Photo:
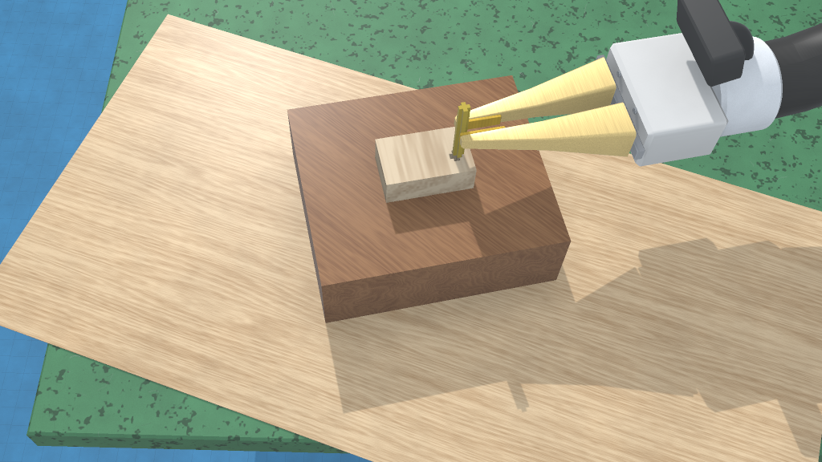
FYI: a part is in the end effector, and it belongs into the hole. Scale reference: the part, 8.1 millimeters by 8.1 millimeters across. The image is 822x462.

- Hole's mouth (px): [455, 155]
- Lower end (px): [458, 153]
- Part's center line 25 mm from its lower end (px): [460, 133]
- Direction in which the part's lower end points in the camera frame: [-0.04, 0.50, 0.86]
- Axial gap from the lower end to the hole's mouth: 1.1 mm
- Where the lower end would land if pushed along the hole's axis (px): [457, 154]
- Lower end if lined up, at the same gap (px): [455, 154]
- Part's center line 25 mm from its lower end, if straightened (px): [460, 133]

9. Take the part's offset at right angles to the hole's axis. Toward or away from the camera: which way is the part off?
Away from the camera

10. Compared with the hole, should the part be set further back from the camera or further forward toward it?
Further forward
